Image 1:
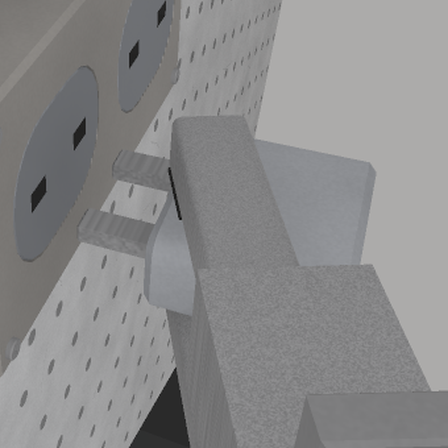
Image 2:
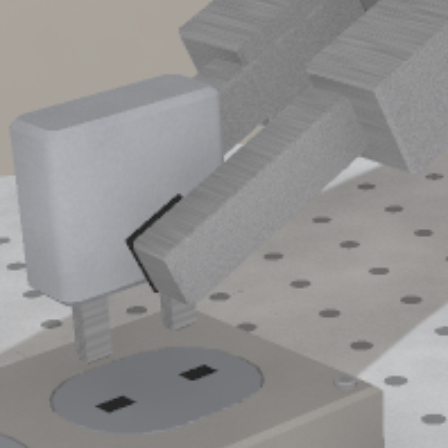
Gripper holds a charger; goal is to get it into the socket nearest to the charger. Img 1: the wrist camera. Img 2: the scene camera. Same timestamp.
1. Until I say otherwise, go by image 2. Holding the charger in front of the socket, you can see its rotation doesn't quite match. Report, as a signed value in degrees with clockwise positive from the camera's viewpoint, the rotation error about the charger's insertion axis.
+2 degrees

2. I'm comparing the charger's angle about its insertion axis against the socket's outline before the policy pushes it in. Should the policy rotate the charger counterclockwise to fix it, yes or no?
Yes.

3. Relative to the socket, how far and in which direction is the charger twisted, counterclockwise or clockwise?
It's twisted 2° clockwise.

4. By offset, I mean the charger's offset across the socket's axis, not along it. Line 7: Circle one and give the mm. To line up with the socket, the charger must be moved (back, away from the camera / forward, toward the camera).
Forward, toward the camera, 5 mm

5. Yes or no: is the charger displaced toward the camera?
No

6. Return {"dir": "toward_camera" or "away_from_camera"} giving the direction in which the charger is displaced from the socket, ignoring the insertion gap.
{"dir": "away_from_camera"}

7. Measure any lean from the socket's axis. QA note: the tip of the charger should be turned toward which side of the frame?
Left

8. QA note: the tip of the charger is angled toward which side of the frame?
Right

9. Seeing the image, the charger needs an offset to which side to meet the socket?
The right

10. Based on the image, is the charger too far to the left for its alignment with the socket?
Yes

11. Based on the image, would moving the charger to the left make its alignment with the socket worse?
Yes
